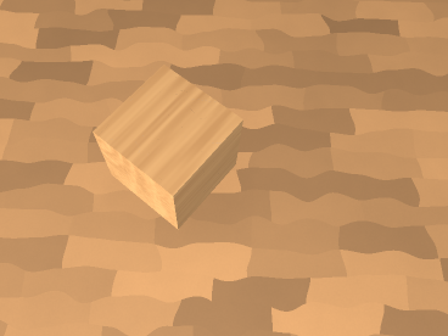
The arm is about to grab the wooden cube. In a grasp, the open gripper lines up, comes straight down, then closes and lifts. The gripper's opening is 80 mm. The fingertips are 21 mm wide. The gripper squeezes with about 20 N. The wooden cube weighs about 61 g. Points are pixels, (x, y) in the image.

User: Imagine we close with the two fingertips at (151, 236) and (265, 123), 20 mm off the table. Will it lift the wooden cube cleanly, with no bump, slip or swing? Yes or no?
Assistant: Yes
